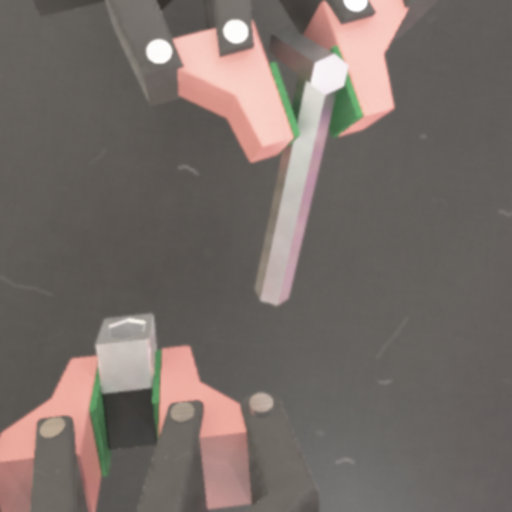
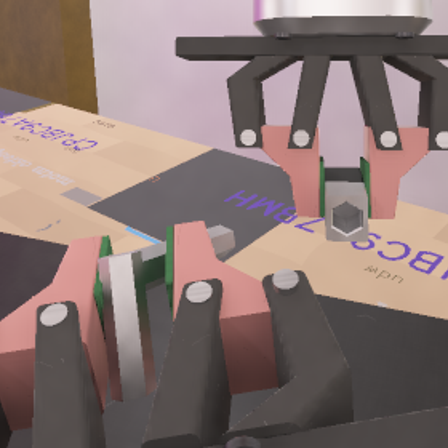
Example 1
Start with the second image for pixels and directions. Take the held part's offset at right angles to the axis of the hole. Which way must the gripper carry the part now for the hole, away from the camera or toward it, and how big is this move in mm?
Toward the camera, 10.0 mm.

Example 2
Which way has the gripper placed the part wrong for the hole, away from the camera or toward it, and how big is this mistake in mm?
Away from the camera, 10.0 mm.

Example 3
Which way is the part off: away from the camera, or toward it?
away

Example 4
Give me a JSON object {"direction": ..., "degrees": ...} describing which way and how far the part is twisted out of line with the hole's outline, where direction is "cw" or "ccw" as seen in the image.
{"direction": "ccw", "degrees": 13}

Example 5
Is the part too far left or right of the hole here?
left

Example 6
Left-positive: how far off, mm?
32.7 mm

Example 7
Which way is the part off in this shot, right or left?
It's off to the left.

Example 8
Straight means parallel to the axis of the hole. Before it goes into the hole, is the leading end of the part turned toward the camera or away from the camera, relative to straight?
away

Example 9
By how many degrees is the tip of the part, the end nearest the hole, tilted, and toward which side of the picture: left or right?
14° to the right
